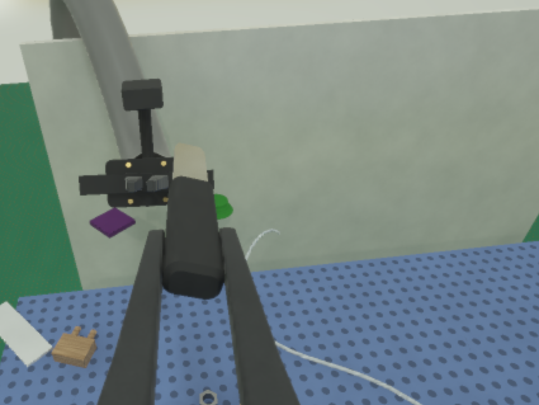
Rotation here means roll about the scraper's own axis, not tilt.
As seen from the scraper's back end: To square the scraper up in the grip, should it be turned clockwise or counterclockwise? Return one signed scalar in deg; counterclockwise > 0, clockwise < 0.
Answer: 15
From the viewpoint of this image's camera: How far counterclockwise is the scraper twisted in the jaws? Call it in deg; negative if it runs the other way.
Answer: -15
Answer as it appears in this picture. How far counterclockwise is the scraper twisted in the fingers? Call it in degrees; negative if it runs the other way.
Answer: -15
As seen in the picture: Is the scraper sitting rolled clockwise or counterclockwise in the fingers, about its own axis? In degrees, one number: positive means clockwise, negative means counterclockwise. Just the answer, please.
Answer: 15
